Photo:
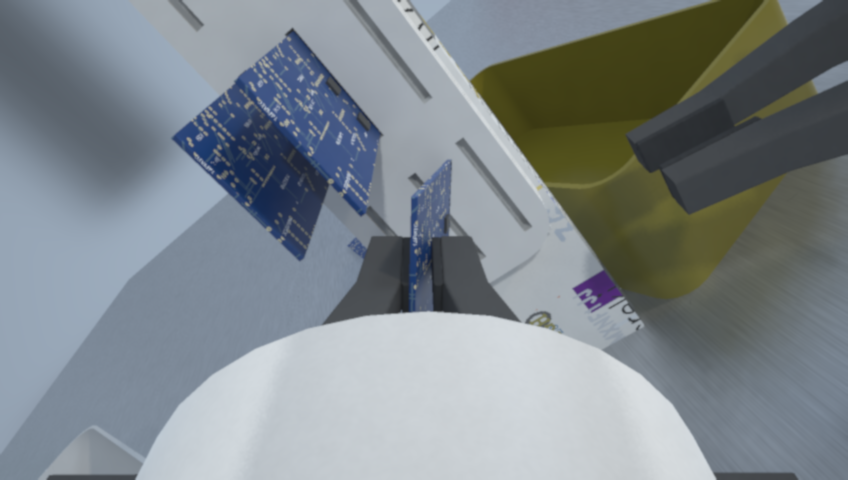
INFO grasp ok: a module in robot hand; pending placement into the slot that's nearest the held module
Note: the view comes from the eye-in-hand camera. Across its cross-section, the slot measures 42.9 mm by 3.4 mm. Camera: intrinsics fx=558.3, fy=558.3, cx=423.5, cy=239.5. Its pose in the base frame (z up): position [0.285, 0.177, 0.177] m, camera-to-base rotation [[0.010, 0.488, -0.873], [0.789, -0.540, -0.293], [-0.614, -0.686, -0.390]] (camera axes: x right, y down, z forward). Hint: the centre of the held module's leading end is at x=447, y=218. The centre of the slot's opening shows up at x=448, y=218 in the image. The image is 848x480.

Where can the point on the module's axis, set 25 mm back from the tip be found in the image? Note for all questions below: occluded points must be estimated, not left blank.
x=436, y=237
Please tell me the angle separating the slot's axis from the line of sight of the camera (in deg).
27°
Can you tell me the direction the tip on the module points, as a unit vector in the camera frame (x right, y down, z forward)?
[0.17, -0.27, 0.95]
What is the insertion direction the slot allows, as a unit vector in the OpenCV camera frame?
[-0.01, -0.49, 0.87]
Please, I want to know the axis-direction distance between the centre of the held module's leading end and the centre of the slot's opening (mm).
5.9 mm
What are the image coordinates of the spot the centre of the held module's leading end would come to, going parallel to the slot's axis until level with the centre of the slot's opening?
x=446, y=211
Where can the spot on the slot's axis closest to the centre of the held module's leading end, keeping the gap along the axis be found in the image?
x=449, y=226
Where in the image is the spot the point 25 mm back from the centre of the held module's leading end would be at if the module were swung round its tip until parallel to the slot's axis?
x=451, y=255
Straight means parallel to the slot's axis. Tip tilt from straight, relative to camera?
14° away from the camera.
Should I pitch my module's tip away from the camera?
No.
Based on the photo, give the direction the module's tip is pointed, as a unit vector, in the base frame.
[-0.96, 0.00, -0.29]
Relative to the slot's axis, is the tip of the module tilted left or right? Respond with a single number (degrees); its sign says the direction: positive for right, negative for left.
9
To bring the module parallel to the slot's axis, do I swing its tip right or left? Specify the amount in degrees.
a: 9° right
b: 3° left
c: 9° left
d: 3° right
c
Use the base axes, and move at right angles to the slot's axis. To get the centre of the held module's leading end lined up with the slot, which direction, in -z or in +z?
-z
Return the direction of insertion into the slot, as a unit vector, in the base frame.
[-1.00, 0.00, 0.00]
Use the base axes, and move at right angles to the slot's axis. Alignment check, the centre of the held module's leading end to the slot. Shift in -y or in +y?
-y
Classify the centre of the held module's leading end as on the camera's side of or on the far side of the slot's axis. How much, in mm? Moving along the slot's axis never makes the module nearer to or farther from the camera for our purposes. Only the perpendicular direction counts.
Camera's side, 3.2 mm
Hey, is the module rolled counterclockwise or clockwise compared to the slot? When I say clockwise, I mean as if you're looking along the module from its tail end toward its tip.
Clockwise
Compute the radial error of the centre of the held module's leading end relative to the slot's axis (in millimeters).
3.2 mm
